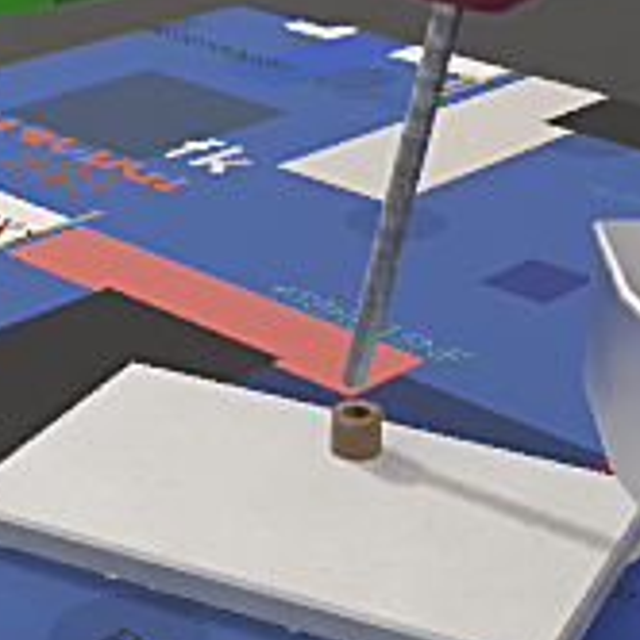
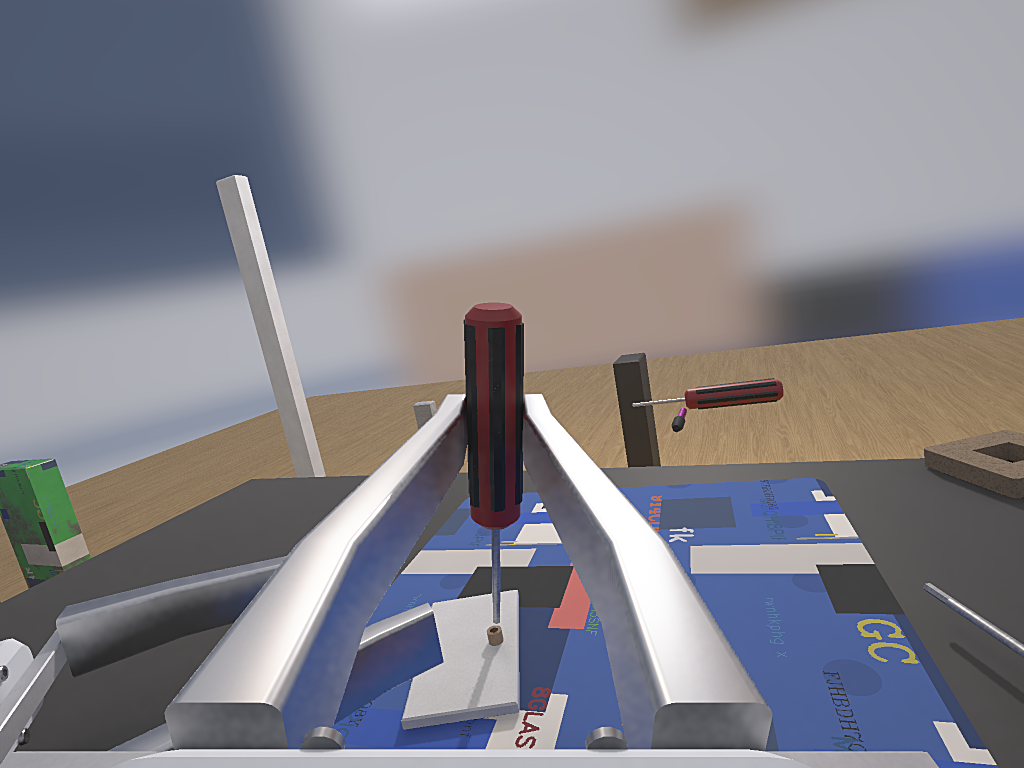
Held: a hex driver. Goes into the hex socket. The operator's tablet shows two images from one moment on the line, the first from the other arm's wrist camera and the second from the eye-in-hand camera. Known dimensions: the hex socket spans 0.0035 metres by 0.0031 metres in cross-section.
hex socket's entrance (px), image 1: [356, 412]
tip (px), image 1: [352, 384]
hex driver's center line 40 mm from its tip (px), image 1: [436, 55]
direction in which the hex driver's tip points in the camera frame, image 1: [-0.23, 0.94, 0.25]
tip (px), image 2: [496, 621]
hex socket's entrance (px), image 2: [493, 630]
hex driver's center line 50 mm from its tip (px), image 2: [495, 512]
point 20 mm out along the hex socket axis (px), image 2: [484, 584]
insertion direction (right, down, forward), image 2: [0.18, 0.96, 0.19]
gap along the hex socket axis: 3 mm
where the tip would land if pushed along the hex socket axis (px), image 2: [497, 627]
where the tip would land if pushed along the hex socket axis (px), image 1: [351, 404]
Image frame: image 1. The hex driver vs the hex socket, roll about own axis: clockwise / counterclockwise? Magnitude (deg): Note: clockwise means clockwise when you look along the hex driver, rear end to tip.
Unclear from this view: probably between 29 degrees clockwise and 4 degrees counterclockwise. I'd look again from closer, or from another side.
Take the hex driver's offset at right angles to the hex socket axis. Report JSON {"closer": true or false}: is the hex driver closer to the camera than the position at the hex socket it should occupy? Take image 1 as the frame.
{"closer": false}
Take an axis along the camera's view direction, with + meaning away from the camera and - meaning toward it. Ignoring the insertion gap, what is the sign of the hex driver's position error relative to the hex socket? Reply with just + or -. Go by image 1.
+
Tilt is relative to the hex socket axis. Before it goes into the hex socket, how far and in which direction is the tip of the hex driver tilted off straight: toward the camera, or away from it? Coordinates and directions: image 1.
7° toward the camera
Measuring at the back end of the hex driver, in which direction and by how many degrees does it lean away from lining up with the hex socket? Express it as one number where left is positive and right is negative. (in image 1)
-12°
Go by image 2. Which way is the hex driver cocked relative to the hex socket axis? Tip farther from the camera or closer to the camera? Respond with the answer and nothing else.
farther
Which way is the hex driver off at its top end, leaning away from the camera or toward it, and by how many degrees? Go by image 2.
Toward the camera, 10°
